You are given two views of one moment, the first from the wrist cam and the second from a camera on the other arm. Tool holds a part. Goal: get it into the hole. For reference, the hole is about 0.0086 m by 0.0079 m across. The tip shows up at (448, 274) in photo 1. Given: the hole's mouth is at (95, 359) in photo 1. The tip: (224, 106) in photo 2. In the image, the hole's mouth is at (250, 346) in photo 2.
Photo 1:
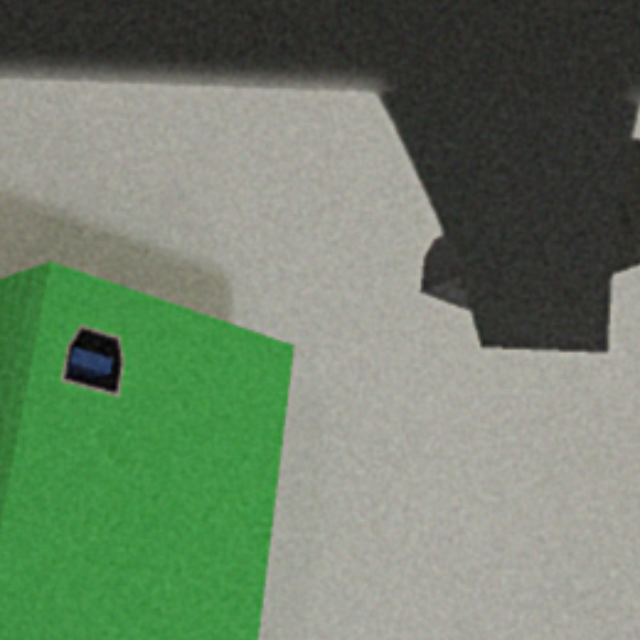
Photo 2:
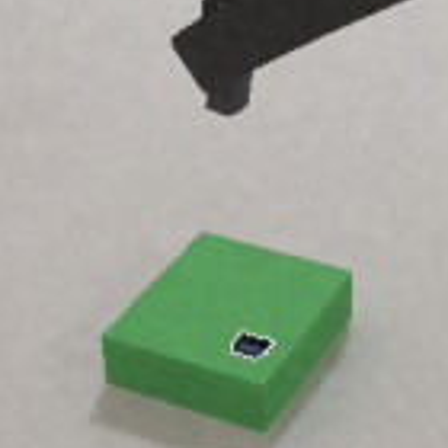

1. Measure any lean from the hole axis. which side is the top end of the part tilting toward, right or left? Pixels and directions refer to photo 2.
right
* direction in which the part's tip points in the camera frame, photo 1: [-0.68, 0.26, 0.69]
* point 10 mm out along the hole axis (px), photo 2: (250, 313)
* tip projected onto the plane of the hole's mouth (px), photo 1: (121, 358)
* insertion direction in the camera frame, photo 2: [0.01, 0.83, 0.56]

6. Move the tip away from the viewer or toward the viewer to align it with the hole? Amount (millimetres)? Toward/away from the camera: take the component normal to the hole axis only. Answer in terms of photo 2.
toward, 0.8 mm

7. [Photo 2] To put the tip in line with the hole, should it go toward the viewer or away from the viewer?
toward
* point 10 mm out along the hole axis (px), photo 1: (136, 349)
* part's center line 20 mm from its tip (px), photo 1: (562, 227)
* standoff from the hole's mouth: 65.6 mm
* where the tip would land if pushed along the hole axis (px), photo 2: (233, 344)
